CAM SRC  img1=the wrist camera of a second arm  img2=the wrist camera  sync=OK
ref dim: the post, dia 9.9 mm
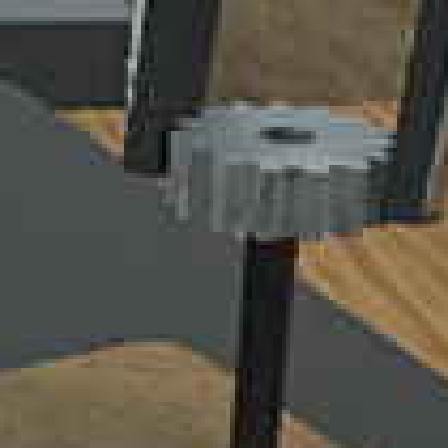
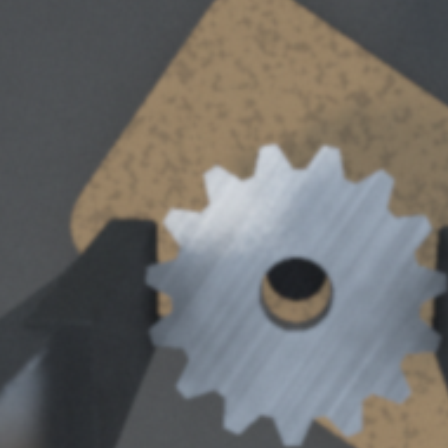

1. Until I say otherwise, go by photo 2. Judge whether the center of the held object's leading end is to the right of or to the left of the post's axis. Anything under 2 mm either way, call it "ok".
ok

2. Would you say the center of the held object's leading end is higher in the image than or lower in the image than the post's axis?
lower

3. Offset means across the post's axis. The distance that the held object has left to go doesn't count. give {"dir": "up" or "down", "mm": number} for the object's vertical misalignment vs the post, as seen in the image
{"dir": "down", "mm": 2}

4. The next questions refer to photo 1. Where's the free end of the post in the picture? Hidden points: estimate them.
(273, 227)

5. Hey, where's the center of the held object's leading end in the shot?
(280, 202)

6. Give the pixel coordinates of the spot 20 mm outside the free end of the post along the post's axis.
(283, 119)

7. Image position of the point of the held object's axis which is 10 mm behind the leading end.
(285, 149)

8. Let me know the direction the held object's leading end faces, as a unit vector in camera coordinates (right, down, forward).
[-0.04, 0.84, 0.54]

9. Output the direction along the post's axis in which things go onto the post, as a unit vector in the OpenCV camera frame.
[-0.03, 0.84, 0.54]

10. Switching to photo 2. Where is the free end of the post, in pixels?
(296, 270)

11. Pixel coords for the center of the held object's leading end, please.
(296, 287)

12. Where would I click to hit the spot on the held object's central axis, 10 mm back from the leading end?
(296, 292)

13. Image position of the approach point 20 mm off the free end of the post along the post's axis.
(297, 278)

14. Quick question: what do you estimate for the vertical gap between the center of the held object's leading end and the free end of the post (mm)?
4

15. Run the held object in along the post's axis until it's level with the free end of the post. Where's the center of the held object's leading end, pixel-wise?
(296, 285)

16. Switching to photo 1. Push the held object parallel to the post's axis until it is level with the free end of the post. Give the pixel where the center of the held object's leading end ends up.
(278, 223)
